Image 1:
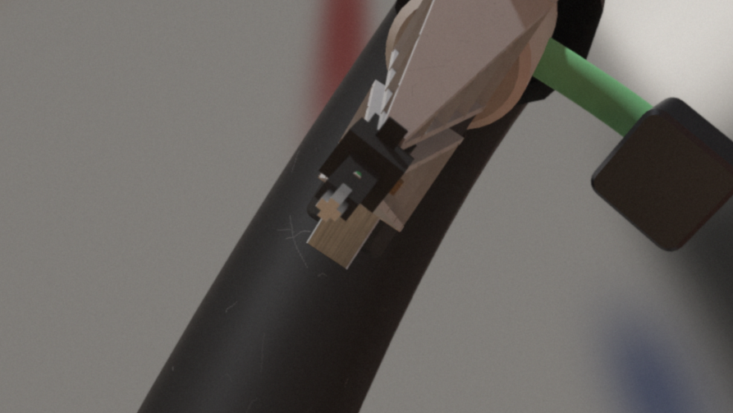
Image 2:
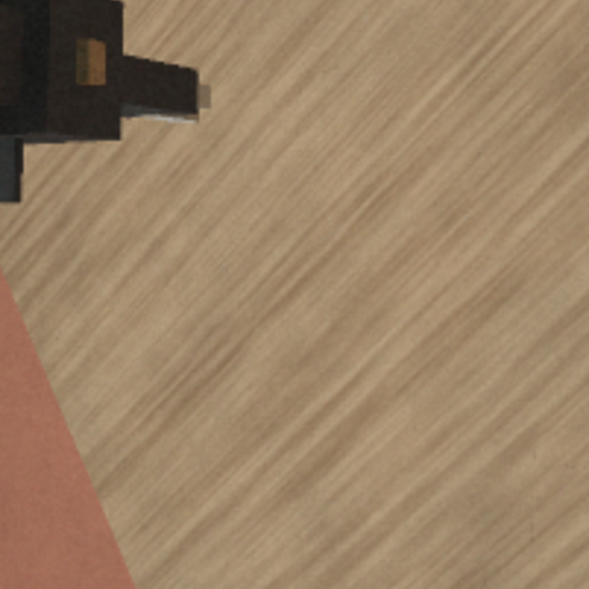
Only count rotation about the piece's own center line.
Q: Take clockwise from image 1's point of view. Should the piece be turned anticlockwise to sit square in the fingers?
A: Yes
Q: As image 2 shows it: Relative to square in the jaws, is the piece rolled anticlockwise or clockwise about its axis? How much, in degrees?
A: Anticlockwise, 5°
